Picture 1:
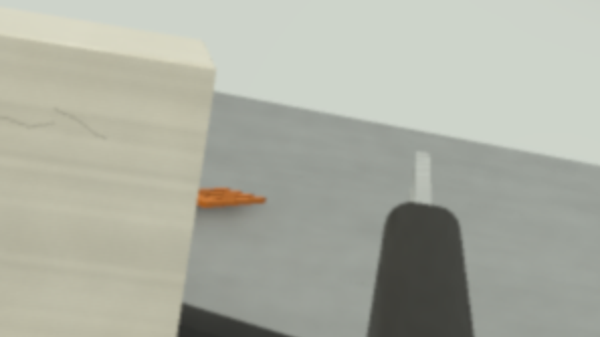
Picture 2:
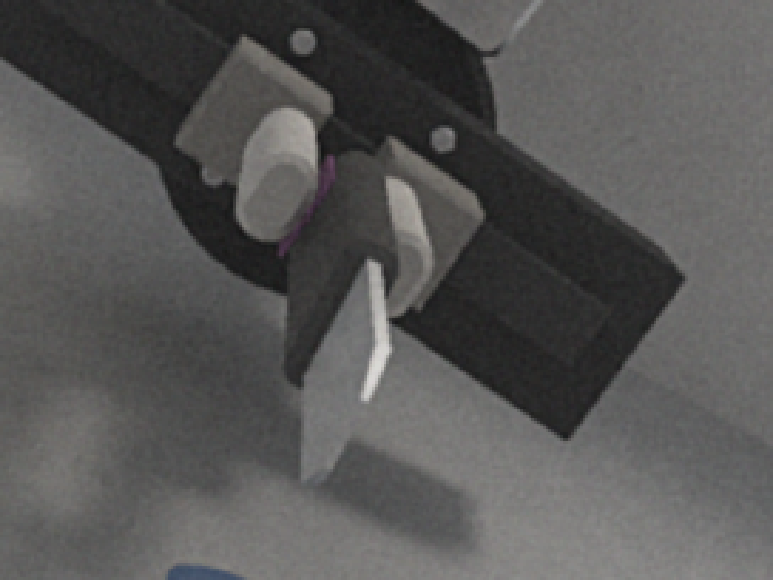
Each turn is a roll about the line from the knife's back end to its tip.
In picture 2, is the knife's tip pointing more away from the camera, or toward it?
toward

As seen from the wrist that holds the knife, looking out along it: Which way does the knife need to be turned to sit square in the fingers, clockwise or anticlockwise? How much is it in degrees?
anticlockwise, 7°
